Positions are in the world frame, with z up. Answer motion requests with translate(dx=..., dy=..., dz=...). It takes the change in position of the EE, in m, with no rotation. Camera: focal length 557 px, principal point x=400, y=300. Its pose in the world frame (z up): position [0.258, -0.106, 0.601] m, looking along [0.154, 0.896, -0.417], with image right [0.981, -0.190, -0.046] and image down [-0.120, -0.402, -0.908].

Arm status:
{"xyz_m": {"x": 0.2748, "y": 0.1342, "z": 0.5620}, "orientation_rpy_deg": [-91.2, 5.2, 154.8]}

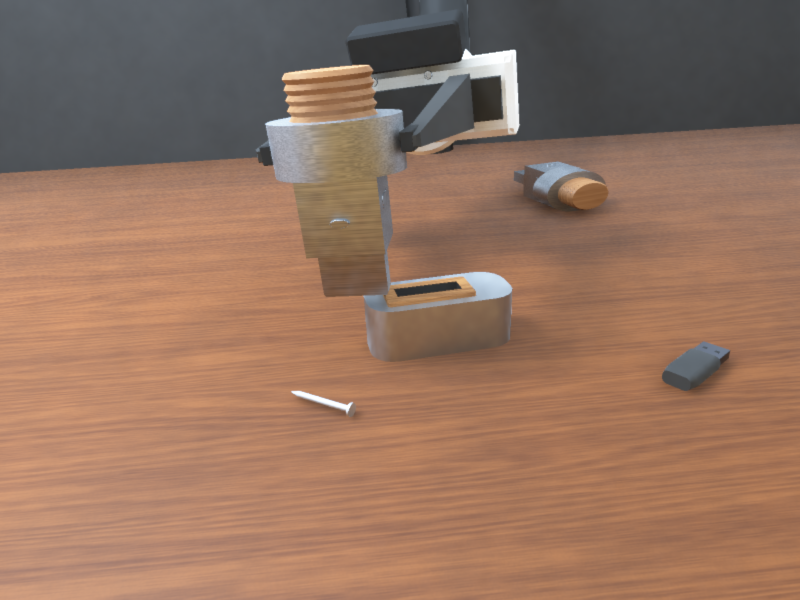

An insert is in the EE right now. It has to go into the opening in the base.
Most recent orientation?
[-91.2, 5.2, 154.8]
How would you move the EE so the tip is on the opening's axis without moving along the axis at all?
translate(dx=0.0338, dy=-0.0019, dz=0.0000)
